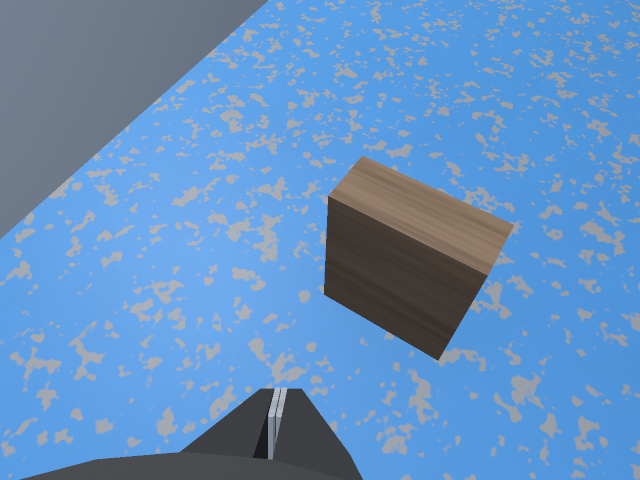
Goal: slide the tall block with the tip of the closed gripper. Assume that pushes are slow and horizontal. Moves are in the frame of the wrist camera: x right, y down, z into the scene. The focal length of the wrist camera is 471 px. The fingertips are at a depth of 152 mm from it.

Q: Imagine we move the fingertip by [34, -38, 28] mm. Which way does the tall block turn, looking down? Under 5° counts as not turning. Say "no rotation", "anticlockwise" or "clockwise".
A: clockwise
